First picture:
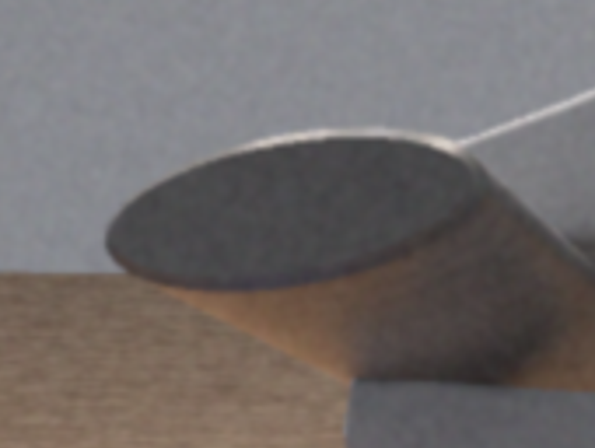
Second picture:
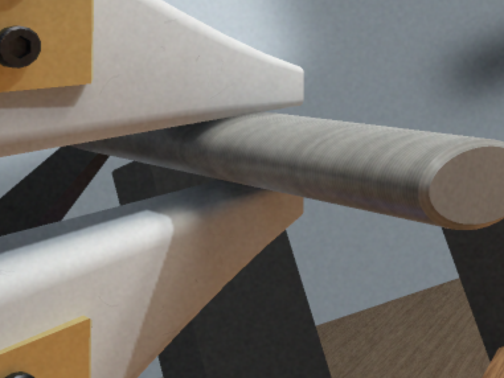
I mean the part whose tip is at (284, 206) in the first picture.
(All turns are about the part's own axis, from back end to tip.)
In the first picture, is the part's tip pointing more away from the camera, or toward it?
toward
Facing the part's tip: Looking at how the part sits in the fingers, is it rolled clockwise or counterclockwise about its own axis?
counterclockwise
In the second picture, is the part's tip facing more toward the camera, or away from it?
away
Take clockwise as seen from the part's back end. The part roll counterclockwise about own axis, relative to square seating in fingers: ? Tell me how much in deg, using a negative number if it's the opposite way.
-10
